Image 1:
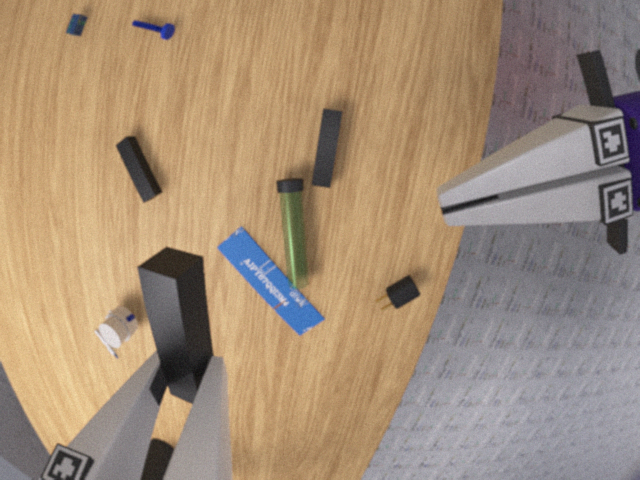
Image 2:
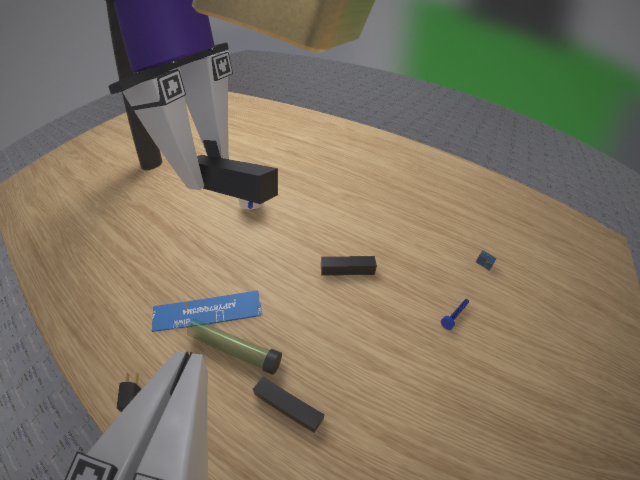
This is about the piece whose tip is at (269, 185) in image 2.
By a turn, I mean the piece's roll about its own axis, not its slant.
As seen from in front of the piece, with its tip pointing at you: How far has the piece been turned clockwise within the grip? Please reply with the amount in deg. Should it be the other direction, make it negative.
13.7
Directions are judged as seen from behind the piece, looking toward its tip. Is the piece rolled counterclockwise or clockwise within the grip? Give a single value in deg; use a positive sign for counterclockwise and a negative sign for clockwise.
13.7
